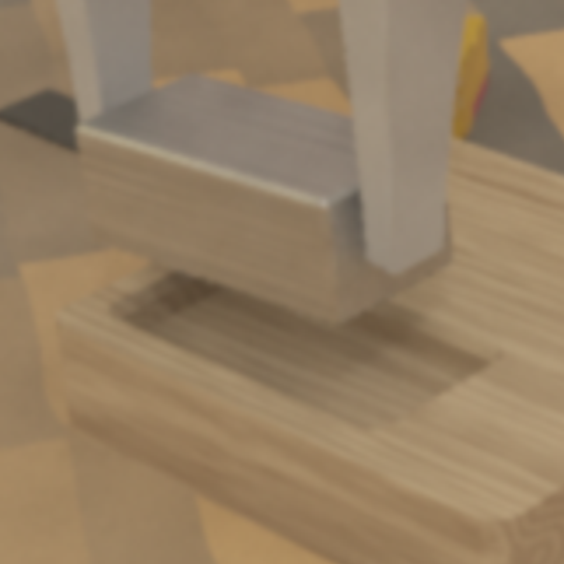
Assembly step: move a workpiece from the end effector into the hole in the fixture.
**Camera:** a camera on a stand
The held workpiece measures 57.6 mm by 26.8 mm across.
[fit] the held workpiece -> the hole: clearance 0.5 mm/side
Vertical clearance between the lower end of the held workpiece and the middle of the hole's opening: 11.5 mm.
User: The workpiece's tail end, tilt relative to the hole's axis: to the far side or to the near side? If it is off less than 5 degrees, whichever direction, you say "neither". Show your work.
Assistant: If it were straight, the workpiece would be seen about 62° from end-on
It's seen about 65° from end-on
Its tail end leans 65 - 62 = 3° to the far side, so its lower end points to the near side
=> neither
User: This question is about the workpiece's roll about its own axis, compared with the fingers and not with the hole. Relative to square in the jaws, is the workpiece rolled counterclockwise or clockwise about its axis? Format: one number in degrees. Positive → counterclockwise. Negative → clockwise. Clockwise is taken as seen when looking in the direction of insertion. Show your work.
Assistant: Across its lower end, its midline runs from [212, 282] to [325, 224]
Square in the fingers, that would run from [212, 282] to [325, 224]
So it's rolled about 0°
=> 0
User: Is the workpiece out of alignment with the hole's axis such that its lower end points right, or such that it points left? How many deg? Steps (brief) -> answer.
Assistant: Lower end at [269, 253]
20 mm back along its center line: [254, 138]
If it were straight, that would be at [259, 140]
The difference has a component of 4.9 px left
At about 6.38 px/mm, that's 4.9 / 6.38 = 0.8 mm
Its tail end leans asin(0.8 / 20) = 2° that way, so its lower end points right
=> right, 2 degrees
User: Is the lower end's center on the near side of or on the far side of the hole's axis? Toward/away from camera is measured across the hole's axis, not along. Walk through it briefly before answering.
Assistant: Lower end at [269, 253], hole at [301, 330]
Gap along the axis ≈ 11.5 mm
Pushed straight in, it lands at [275, 315]
Its miss has a component of 16.8 px to the far side
Scale that way ≈ 3.02 px/mm
Offset = 16.8 / 3.02 = 5.6 mm
=> far side
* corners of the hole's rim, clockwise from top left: [115, 309], [237, 246], [495, 352], [373, 425]
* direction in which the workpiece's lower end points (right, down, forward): [0.10, 0.89, 0.44]
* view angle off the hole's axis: 61 degrees
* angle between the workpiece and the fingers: 6 degrees
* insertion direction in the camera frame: [0.06, 0.87, 0.48]
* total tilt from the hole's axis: 4 degrees
